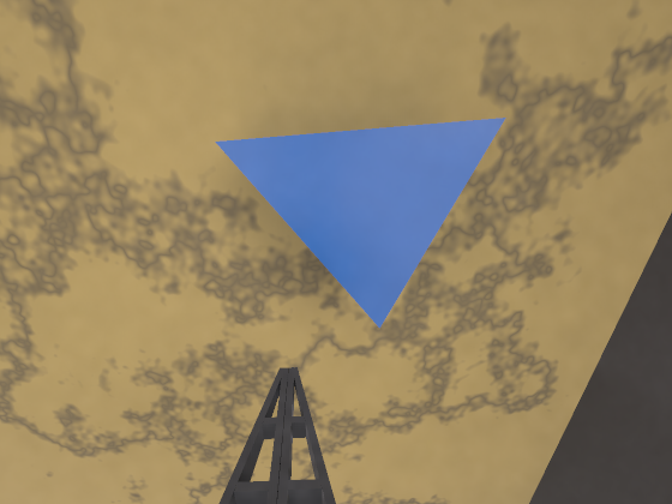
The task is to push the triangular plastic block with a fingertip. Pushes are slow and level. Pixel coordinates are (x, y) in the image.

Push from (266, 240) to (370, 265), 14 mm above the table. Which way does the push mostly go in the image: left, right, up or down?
right

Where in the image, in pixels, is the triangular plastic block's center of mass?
(356, 198)

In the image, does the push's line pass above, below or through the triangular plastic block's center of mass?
Below it

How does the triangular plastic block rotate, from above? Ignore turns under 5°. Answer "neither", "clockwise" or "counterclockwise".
counterclockwise
